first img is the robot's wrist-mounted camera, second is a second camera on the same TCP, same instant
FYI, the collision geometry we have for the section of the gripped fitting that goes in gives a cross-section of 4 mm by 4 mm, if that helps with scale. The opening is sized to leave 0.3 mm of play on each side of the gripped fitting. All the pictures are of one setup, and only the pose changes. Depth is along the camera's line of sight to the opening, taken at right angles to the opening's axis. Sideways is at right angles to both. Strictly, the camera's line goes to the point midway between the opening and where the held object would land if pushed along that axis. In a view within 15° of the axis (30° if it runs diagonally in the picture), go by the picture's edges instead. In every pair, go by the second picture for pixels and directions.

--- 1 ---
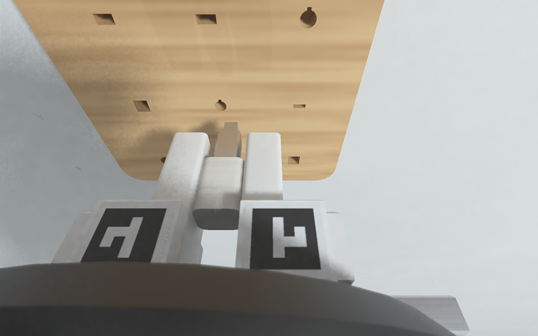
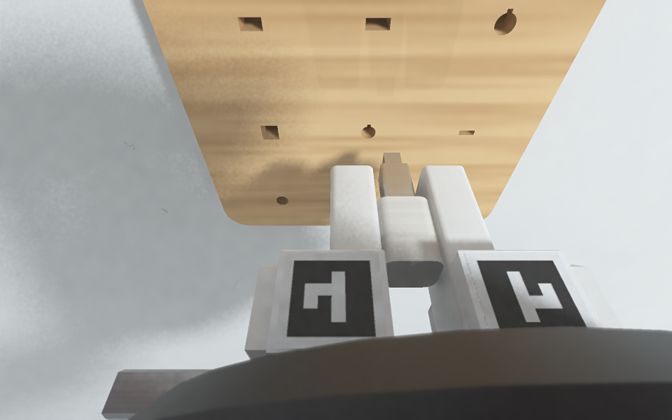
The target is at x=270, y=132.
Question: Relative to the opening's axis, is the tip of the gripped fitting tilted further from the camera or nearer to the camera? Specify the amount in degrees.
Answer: 0 degrees

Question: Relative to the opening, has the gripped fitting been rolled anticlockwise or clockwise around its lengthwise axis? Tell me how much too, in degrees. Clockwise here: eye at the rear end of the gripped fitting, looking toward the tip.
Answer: 0 degrees

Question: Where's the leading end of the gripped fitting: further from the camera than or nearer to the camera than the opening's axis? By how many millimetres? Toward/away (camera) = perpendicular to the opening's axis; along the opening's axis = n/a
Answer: nearer, 1.4 mm
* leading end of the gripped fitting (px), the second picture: x=390, y=158
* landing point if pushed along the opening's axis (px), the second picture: x=386, y=132

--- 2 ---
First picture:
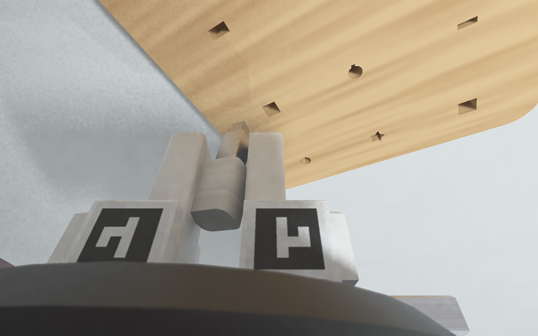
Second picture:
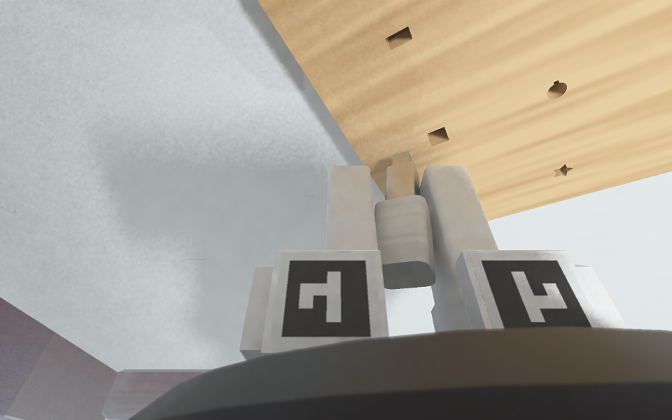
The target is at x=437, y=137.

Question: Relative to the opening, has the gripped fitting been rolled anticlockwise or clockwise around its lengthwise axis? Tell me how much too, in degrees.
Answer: clockwise, 5 degrees
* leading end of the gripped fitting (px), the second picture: x=402, y=158
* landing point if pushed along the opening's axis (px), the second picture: x=400, y=143
